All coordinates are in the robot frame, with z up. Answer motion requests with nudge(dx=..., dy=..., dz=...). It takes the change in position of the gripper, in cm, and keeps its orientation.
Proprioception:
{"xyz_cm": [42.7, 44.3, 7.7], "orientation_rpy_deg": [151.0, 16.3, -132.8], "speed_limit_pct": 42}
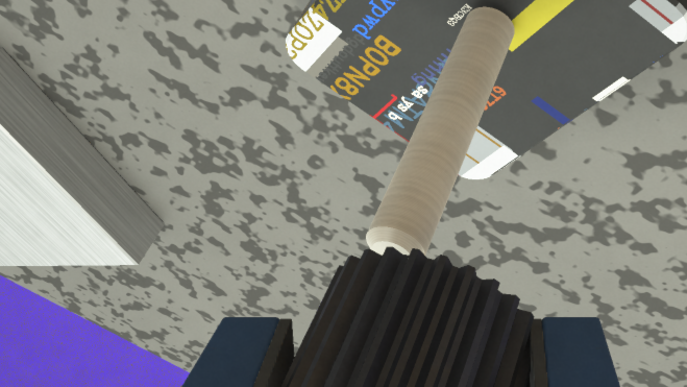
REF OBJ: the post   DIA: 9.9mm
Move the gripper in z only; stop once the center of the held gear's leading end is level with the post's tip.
nudge(dx=0.0, dy=0.0, dz=-1.2)
